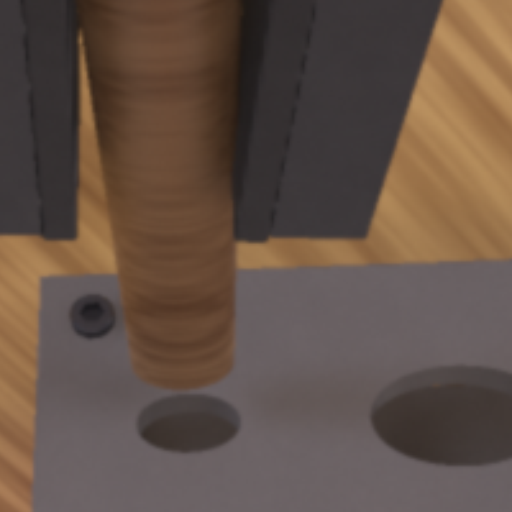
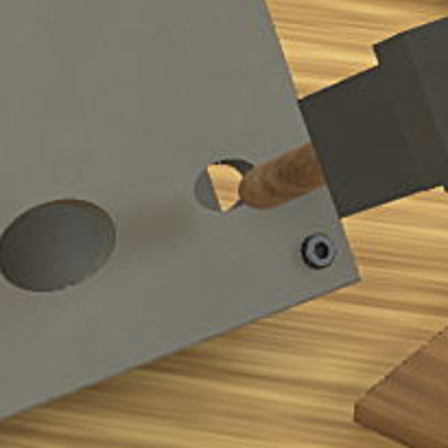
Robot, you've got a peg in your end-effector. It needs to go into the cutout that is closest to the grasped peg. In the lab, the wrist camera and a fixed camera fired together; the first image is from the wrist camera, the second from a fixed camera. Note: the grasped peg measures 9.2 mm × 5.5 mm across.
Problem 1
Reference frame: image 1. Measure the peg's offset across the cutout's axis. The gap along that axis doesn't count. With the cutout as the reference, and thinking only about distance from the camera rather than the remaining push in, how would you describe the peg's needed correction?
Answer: Closer to the camera
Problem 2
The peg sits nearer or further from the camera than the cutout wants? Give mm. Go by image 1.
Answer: Further, 1.8 mm.
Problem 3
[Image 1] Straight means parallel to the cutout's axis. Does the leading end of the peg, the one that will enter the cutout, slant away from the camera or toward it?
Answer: away
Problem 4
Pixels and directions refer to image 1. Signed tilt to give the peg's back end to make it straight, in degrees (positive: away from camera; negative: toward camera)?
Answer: +4°
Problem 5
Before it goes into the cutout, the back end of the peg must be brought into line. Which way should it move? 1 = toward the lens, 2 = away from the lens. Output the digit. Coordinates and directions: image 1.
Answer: 2
